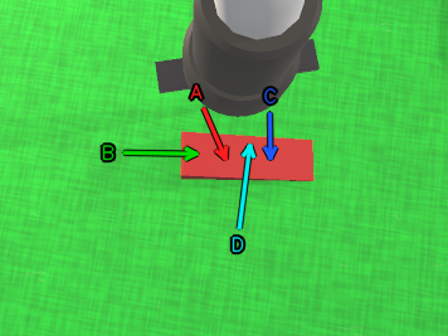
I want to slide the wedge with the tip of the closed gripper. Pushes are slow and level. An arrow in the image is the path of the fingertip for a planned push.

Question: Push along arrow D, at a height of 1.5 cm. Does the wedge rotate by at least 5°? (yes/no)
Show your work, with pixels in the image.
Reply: The push goes from [239, 227] to [249, 145].
In the image, it goes mostly up.
The center of mass is at [229, 157].
The push's line passes right of the center of mass.
Pushing up, right of the center of mass, turns it counterclockwise.
Answer: yes
